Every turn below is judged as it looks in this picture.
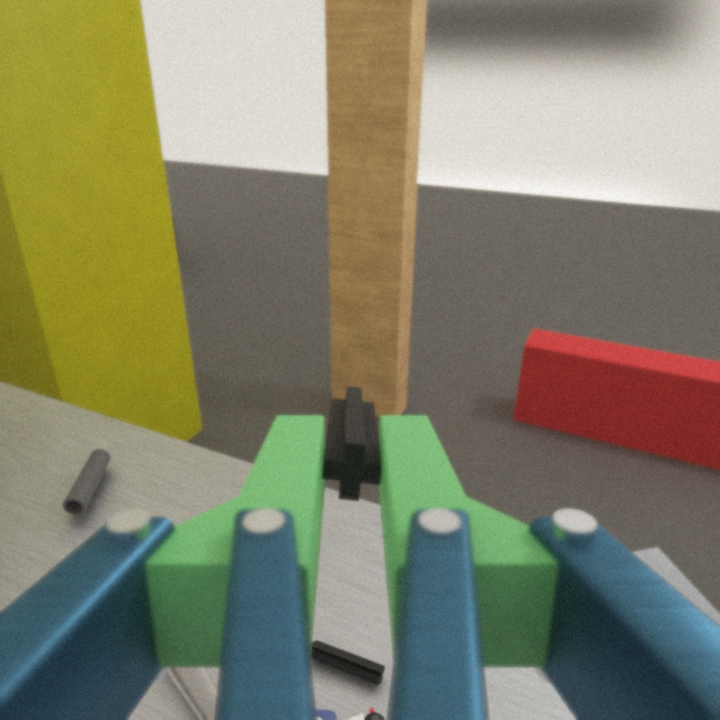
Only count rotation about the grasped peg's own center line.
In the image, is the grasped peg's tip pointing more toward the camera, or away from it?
away

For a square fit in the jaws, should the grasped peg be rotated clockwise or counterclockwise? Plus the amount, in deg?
6 degrees counterclockwise
